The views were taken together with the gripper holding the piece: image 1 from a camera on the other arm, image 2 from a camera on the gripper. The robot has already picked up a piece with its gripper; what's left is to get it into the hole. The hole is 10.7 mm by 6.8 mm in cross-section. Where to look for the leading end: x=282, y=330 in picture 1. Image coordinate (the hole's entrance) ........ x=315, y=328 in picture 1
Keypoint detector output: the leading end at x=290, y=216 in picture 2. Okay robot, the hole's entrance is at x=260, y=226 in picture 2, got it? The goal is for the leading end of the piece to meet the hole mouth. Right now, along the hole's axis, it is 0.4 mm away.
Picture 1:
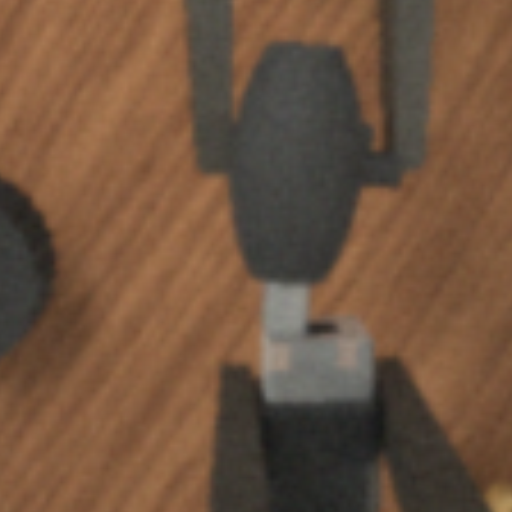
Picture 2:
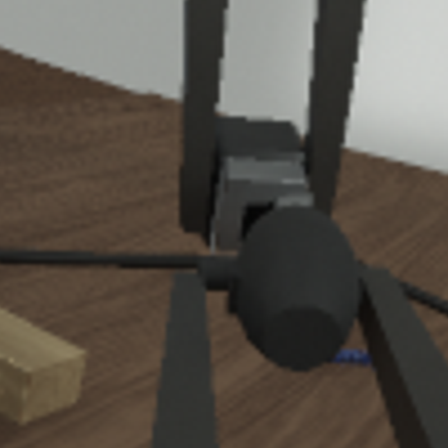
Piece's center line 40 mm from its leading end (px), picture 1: x=302, y=73
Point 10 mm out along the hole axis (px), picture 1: x=315, y=266
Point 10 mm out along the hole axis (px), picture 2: x=265, y=250
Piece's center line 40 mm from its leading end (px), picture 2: x=300, y=324
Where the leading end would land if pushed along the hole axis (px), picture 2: x=290, y=215
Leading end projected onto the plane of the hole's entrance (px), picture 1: x=282, y=333
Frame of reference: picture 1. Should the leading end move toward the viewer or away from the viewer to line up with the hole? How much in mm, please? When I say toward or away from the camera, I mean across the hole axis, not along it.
Away, 3.2 mm
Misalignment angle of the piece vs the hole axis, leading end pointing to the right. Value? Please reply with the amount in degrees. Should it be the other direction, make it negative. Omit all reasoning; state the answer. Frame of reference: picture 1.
-4
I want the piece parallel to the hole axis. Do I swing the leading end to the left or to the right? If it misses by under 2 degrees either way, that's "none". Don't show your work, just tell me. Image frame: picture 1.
Right
